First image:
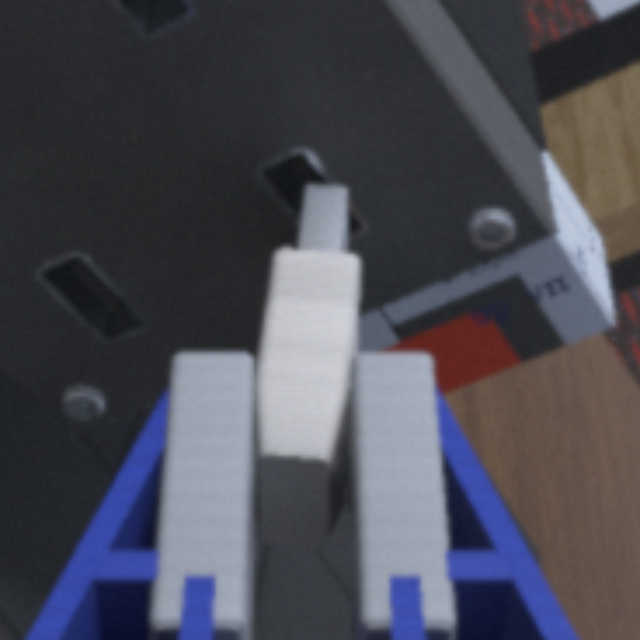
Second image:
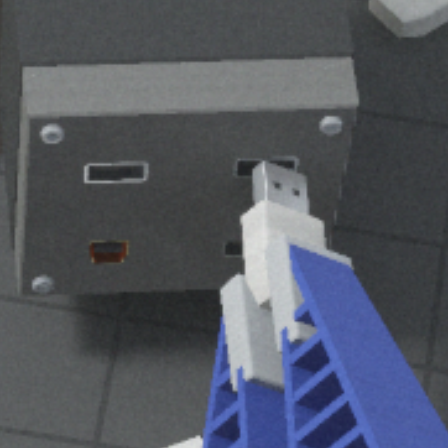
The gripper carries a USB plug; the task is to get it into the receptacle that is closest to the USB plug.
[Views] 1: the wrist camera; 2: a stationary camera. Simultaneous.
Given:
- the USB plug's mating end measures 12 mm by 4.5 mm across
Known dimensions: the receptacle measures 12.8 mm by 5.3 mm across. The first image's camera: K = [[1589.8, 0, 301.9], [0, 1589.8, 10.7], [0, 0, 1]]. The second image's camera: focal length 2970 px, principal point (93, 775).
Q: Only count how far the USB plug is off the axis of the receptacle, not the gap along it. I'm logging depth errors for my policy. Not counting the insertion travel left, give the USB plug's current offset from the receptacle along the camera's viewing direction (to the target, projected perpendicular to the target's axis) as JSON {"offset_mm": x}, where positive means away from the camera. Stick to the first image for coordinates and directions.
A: {"offset_mm": 2}

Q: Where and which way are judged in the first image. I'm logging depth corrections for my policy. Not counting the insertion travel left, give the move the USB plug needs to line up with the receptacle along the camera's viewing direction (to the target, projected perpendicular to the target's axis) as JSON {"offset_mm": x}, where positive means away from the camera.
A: {"offset_mm": -2}

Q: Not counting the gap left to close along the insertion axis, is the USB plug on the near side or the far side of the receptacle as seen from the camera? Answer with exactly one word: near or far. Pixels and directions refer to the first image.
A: far

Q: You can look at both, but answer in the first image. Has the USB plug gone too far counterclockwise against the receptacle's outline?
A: No

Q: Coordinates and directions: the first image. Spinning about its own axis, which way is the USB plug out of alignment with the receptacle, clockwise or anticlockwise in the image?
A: It's out clockwise.

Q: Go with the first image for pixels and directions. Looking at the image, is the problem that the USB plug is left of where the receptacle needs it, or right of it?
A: It's right of it.

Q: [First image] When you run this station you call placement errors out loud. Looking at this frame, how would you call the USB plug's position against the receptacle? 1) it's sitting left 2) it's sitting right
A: 2

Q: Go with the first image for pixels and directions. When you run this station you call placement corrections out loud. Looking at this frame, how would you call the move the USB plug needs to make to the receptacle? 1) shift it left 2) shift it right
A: 1

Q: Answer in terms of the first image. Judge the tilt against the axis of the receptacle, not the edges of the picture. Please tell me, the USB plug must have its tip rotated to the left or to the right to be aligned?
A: To the left.

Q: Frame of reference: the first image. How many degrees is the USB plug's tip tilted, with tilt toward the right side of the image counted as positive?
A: 5°
